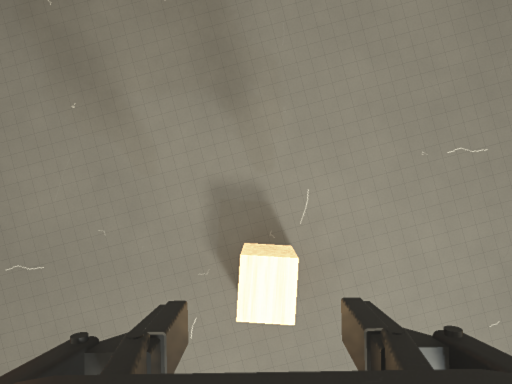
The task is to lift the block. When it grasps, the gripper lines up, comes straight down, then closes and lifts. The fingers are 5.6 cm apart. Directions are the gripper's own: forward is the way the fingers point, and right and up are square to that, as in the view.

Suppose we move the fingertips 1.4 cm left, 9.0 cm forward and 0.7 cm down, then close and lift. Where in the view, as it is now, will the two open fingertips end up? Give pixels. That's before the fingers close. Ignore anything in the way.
(194, 281) and (285, 279)

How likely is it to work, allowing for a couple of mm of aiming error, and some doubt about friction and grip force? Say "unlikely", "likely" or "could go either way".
unlikely
